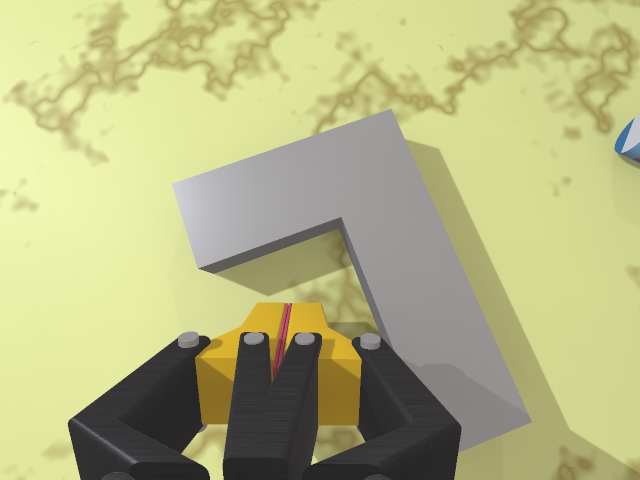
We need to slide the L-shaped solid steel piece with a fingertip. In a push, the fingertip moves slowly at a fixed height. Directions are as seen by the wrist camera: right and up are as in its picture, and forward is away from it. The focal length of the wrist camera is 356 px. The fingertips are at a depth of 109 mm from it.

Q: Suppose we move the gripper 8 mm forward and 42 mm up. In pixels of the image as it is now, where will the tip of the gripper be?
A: (293, 194)

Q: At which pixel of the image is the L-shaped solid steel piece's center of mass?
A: (359, 250)

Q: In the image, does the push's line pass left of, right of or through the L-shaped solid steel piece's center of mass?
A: Left of it

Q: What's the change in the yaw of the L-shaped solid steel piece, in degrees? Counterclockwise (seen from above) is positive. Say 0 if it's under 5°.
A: -21
